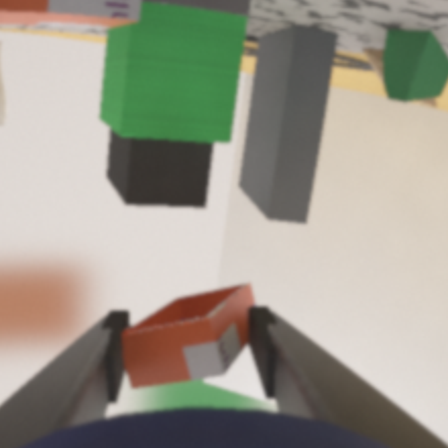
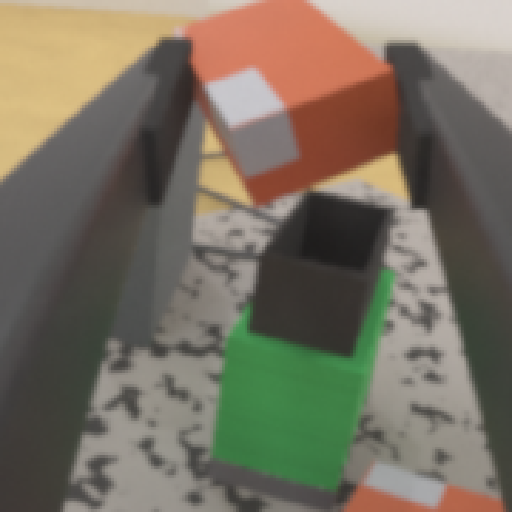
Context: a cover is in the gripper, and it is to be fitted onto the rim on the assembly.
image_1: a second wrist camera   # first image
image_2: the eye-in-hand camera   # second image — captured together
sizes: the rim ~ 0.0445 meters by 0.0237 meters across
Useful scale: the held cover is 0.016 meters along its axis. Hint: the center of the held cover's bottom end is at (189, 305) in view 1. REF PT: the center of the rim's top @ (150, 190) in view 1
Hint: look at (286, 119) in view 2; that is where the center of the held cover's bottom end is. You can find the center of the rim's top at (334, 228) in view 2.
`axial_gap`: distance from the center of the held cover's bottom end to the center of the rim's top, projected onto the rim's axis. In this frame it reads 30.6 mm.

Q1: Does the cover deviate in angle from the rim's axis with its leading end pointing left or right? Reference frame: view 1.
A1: Left
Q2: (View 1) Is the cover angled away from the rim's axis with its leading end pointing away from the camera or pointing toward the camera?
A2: Away
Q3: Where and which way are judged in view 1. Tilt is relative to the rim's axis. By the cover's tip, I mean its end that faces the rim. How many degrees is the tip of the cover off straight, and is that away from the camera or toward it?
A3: 15°, away from the camera
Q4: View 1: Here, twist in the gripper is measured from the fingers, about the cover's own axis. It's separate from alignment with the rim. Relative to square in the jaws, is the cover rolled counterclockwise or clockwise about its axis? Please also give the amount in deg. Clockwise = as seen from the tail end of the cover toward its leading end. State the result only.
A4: Counterclockwise, 20 degrees
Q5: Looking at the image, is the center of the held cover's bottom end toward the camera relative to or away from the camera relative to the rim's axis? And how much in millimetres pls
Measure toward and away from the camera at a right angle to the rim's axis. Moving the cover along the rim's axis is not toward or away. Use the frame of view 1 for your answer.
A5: Toward, 19.5 mm
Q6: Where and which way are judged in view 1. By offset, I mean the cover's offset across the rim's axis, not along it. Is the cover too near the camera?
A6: Yes
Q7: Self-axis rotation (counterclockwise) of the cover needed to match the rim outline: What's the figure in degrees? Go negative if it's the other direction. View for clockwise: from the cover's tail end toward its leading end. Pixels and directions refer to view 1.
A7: -34
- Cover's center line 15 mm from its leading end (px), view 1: (201, 351)
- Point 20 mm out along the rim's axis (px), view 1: (145, 249)
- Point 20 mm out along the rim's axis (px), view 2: (348, 149)
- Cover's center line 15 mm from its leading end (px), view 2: (269, 51)
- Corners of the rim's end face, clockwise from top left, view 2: (307, 187), (395, 207), (368, 281), (258, 254)
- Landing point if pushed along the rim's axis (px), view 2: (265, 257)
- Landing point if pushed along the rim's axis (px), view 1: (201, 209)
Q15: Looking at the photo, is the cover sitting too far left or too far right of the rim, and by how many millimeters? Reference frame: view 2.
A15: Too far left, 13.9 mm
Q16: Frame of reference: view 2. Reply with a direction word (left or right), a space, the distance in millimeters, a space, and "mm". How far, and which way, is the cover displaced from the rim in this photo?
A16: left 13.9 mm
